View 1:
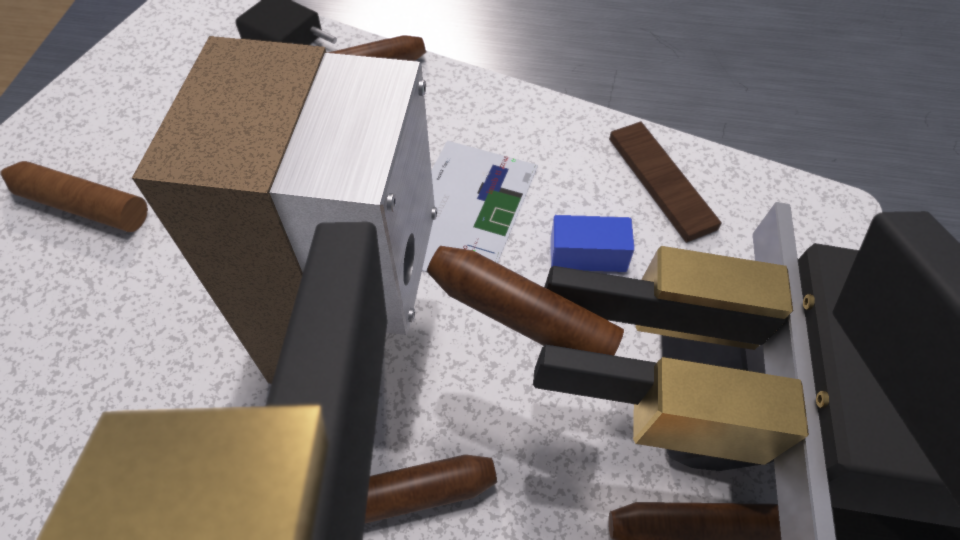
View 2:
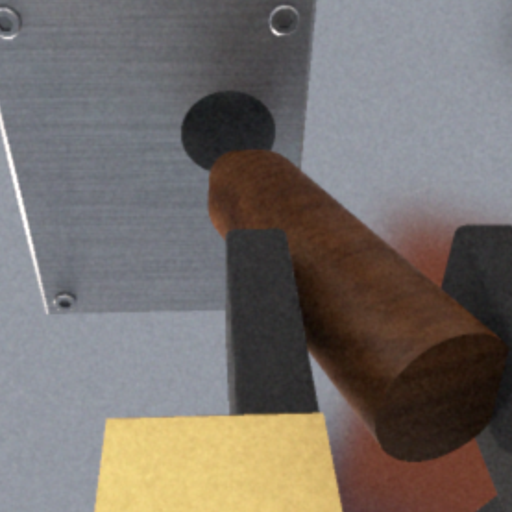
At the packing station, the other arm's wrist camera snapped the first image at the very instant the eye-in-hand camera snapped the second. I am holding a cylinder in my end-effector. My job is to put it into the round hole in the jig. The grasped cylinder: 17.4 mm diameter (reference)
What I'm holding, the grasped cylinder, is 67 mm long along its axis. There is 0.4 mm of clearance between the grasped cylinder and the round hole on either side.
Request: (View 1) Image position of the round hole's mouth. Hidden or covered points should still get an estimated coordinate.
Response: (409,259)
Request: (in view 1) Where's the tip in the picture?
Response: (433,258)
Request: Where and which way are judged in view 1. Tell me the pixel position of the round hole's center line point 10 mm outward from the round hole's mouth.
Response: (438,262)
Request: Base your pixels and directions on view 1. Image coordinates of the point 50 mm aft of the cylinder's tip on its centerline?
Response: (566,328)
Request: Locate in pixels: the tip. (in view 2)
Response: (234,176)
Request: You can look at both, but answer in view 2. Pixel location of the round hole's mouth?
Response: (228,134)
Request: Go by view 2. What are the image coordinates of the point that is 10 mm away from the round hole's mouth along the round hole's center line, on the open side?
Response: (230,163)
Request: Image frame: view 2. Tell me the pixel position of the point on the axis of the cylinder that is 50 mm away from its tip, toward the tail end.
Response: (369,319)
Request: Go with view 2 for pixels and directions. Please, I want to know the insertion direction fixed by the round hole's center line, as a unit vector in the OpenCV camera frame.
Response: [-0.04, -0.68, 0.73]
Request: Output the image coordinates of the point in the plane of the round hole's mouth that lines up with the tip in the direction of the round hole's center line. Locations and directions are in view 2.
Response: (232,150)
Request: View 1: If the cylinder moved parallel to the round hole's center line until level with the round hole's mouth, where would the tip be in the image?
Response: (407,255)
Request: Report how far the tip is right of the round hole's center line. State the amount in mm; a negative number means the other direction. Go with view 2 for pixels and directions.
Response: 0.6
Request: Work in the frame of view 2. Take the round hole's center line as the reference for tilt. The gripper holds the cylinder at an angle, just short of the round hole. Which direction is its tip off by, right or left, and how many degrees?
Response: Left, 18.2 degrees
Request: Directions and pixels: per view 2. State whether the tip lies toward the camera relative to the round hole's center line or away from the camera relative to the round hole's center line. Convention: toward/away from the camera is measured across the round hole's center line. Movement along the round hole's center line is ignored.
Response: away
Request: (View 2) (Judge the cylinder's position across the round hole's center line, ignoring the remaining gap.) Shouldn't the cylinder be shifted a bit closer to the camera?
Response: Yes
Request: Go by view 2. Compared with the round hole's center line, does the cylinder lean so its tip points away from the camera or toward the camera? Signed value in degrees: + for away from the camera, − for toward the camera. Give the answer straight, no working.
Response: 10.4
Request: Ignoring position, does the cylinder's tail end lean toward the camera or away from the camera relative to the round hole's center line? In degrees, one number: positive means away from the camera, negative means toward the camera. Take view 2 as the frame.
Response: -10.4
